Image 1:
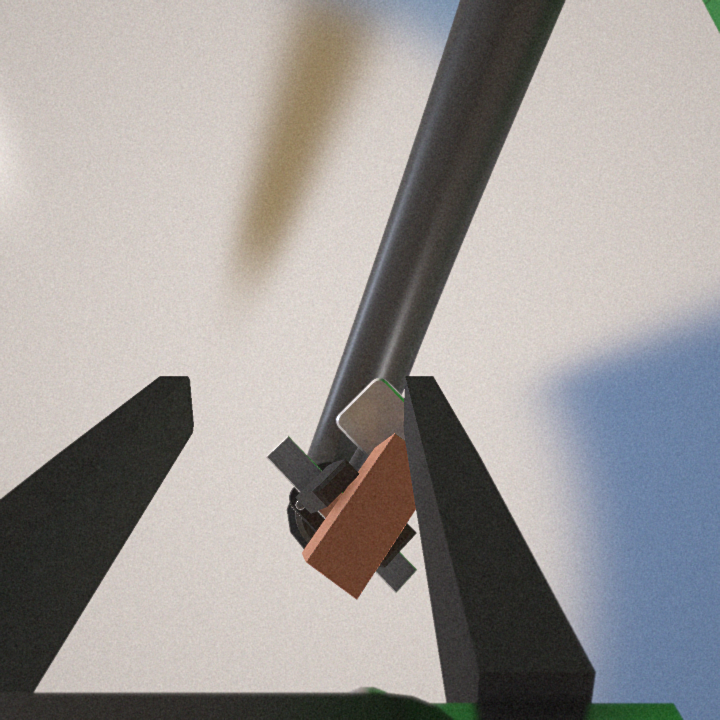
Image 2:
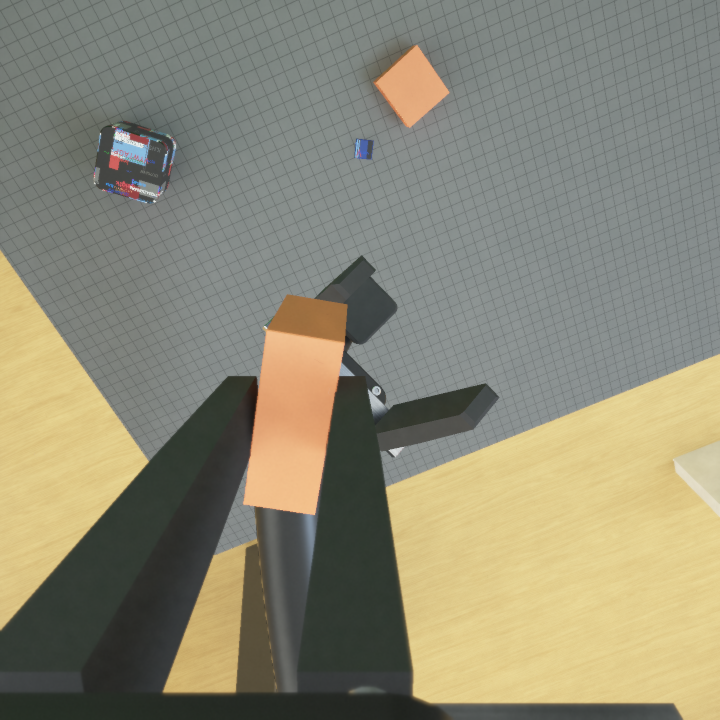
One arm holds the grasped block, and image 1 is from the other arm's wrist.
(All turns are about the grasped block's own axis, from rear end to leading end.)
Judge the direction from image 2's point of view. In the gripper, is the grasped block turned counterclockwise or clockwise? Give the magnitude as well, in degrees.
Clockwise, 10°
